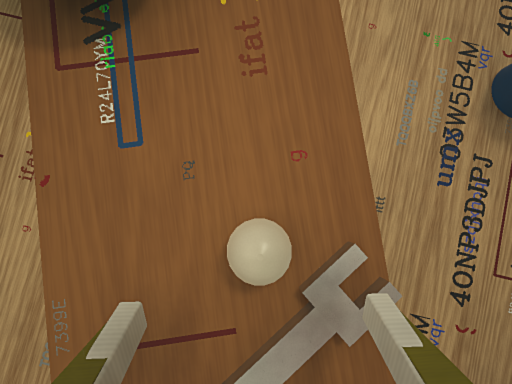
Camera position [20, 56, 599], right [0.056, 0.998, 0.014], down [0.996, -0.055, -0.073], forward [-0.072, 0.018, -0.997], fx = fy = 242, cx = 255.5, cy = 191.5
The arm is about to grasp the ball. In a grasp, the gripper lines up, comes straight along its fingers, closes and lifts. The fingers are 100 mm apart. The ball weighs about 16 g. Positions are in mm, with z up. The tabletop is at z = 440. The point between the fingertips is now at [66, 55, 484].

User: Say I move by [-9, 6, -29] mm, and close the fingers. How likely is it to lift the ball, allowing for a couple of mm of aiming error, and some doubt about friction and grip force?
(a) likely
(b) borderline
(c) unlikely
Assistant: b

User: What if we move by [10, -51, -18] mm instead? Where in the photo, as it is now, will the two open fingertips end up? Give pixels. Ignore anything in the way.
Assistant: [62, 324] and [253, 318]

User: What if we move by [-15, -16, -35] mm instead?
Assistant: [142, 264] and [309, 259]

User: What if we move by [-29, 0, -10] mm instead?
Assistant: [152, 246] and [349, 240]

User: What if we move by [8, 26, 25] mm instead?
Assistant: [187, 365] and [469, 354]

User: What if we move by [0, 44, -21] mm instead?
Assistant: [243, 292] and [425, 286]

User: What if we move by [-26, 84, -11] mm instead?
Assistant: [317, 242] and [508, 236]
